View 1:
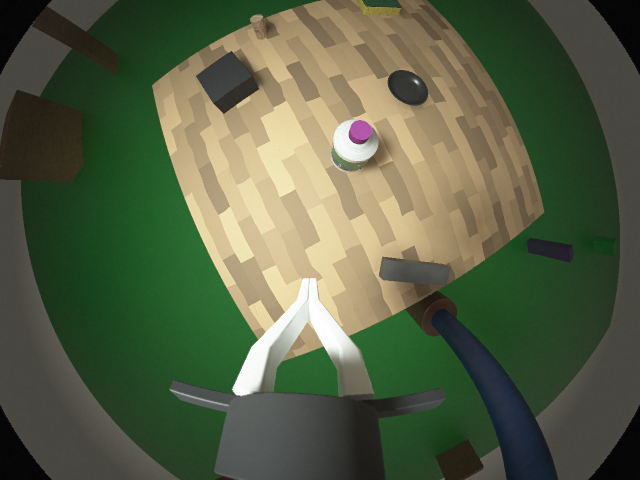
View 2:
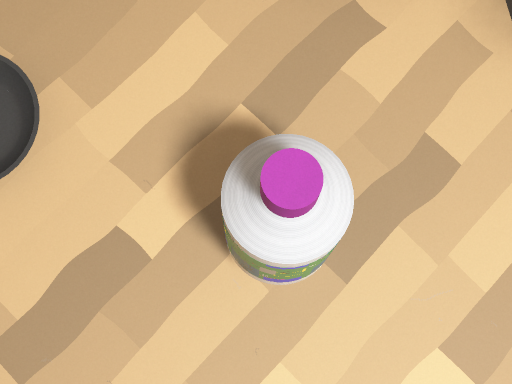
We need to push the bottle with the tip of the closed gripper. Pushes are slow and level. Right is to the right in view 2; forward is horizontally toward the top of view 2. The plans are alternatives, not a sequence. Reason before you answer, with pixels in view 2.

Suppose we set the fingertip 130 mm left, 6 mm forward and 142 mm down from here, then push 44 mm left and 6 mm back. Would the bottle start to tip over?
Center of mass: [283, 213]
Path: [370, 170] to [272, 184]
The push is 126 mm up, and the edge of the base is 33 mm past the center of mass.
Tipping takes table friction over about 0.3, and most tables have more.
Answer: Yes

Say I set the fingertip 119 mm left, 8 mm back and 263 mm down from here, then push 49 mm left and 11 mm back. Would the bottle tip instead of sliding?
Center of mass: [283, 213]
Path: [358, 245] to [276, 263]
The push is 5 mm up, and the edge of the base is 33 mm past the center of mass.
Tipping takes table friction over about 6.6, and most tables have less.
Answer: No.
